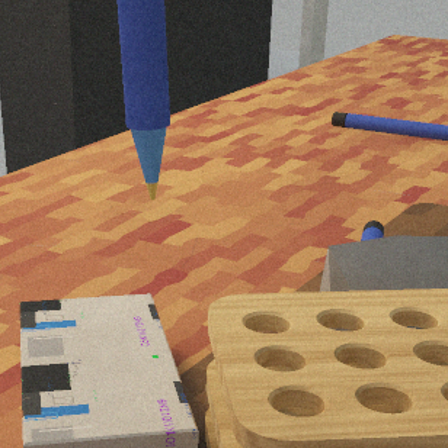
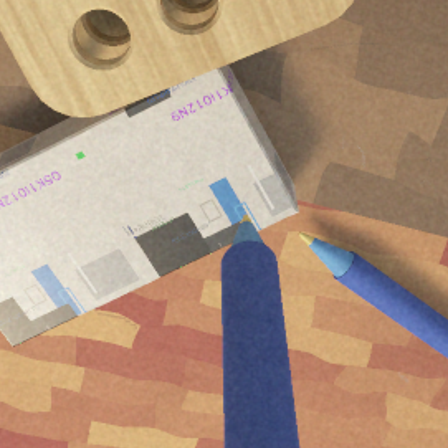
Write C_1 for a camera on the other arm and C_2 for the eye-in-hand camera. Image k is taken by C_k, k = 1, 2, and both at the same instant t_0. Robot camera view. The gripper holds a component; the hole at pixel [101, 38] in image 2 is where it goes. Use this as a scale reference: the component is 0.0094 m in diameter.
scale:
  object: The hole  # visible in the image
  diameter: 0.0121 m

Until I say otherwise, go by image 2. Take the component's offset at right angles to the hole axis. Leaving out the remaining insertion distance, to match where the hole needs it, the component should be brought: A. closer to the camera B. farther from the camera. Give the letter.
A
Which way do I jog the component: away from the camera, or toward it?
toward
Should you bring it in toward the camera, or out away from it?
In toward the camera
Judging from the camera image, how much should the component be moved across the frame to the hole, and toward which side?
32.8 mm toward the left
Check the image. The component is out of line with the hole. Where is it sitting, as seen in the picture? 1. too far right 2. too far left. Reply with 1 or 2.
1
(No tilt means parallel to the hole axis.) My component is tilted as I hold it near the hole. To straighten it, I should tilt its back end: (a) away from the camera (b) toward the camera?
b
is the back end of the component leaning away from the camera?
yes
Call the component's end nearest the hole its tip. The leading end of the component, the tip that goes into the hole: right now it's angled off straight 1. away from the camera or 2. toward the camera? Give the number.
2
